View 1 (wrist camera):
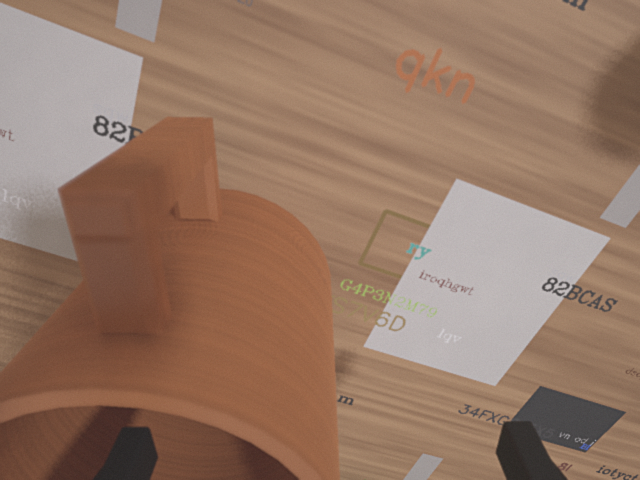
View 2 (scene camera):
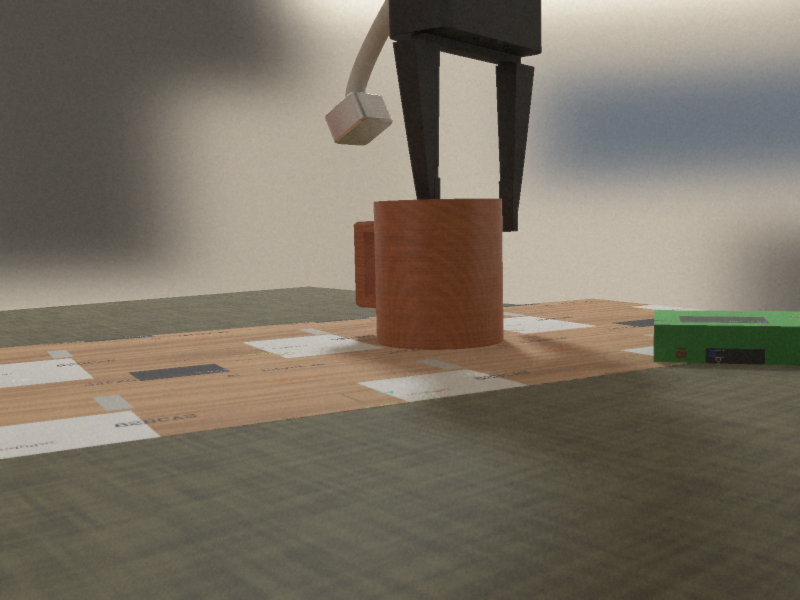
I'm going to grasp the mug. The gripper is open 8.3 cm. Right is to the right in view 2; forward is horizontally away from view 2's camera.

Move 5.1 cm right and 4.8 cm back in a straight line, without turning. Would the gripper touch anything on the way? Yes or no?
Yes
